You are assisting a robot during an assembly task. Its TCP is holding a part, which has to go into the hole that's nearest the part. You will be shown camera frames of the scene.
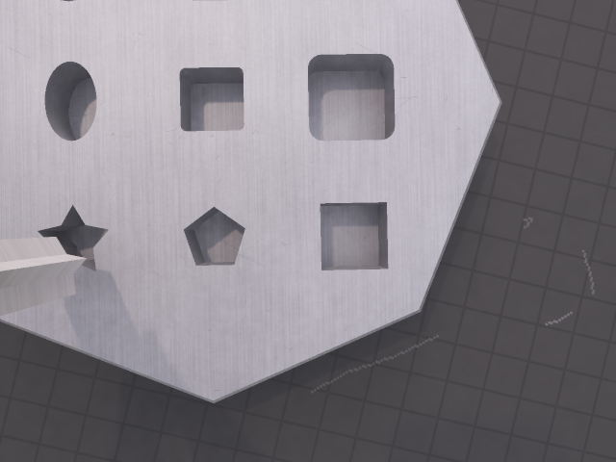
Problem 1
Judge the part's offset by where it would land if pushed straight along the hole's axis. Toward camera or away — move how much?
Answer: 0.8 mm toward the camera.
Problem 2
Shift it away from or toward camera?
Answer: Toward
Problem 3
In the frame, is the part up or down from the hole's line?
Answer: It's down from the line in the frame.
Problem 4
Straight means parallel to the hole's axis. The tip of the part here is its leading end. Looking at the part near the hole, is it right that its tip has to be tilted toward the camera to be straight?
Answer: No
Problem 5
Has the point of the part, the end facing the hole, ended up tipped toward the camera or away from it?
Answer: Toward the camera
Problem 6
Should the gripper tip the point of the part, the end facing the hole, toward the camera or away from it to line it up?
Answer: Away from it
